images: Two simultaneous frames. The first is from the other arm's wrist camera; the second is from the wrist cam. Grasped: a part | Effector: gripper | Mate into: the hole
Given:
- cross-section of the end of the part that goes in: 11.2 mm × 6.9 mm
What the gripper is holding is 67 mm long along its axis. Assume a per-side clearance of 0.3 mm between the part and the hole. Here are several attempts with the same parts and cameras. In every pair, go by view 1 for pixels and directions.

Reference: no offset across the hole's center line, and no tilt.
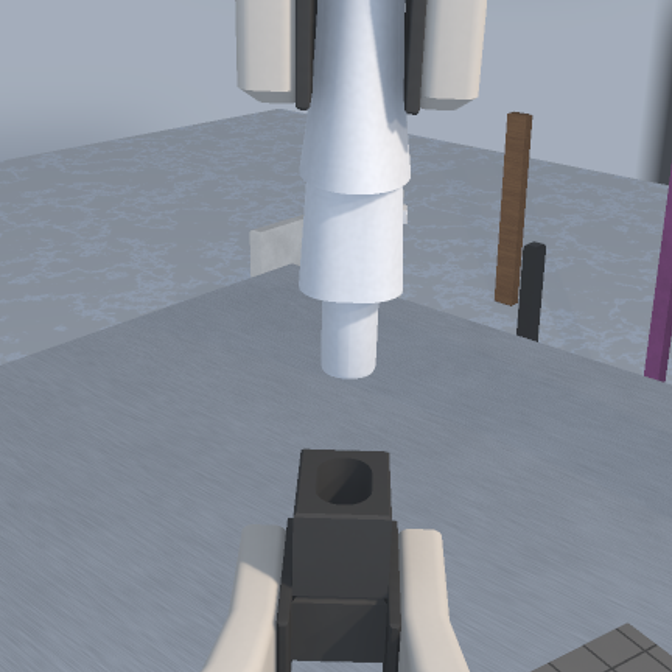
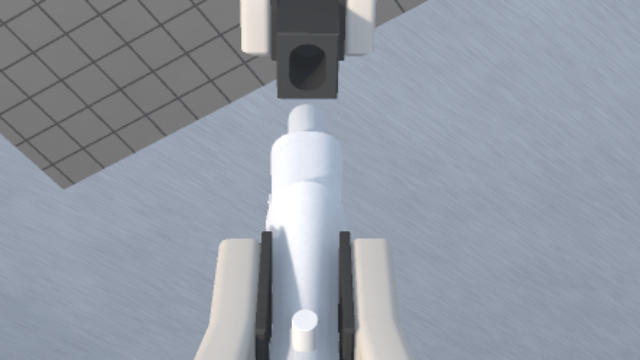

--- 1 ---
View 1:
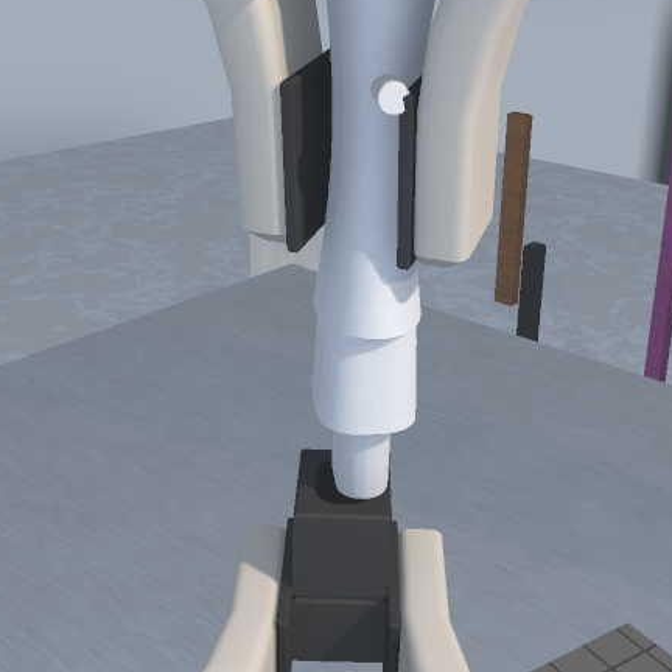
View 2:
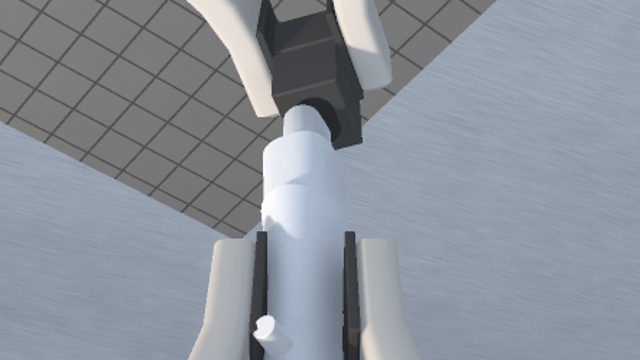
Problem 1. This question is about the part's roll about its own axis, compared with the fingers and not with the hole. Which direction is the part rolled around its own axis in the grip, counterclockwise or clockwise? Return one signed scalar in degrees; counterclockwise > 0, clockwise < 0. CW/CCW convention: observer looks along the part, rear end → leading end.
27

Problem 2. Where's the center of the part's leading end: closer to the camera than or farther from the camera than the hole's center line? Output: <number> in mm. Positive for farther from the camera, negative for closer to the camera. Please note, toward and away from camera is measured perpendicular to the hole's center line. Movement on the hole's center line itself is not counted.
0

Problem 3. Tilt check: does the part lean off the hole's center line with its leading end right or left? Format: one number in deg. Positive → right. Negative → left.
0

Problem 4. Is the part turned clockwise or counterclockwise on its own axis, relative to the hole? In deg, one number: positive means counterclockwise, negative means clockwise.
8

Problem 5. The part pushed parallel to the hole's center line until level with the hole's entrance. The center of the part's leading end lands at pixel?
(359, 481)

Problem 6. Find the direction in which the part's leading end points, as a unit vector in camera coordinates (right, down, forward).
[-0.05, 0.93, 0.37]

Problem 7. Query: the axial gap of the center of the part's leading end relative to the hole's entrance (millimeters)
1 mm

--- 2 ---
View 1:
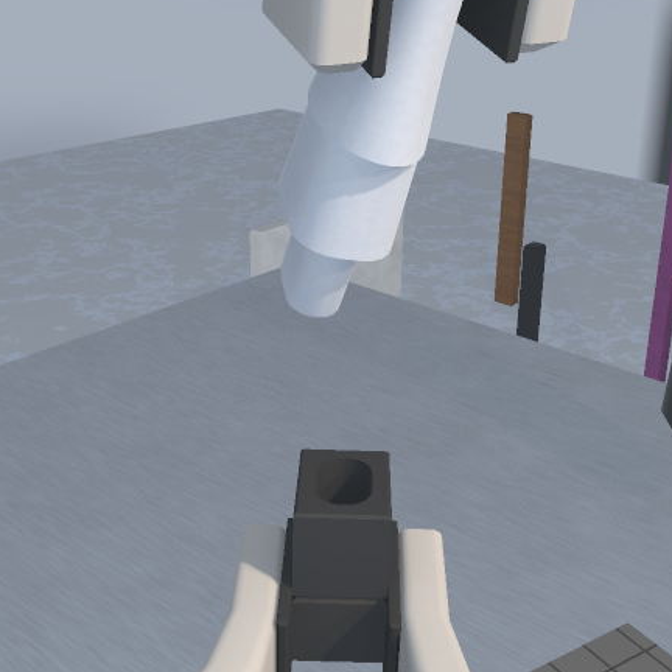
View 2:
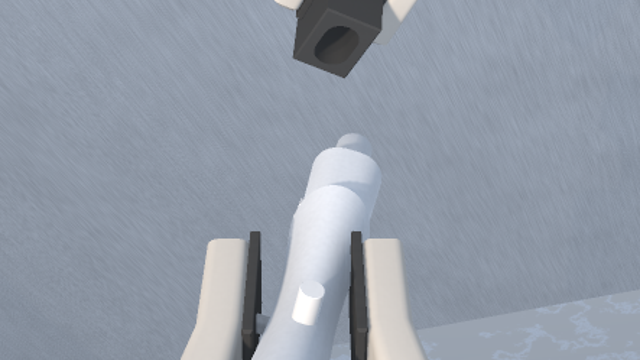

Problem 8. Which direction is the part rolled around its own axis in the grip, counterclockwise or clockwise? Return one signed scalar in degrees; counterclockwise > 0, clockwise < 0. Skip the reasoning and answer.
-12

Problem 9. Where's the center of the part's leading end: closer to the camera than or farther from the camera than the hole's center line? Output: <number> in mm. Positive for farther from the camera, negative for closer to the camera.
1

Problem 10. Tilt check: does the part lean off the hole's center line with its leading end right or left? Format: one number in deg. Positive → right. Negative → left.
-15

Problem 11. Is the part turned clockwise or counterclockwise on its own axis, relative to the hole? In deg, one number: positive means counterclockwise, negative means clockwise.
16

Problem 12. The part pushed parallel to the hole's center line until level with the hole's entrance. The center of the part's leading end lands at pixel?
(305, 476)

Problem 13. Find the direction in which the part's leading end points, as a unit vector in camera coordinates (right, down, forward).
[-0.30, 0.77, 0.56]

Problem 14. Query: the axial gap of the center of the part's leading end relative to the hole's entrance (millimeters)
27 mm
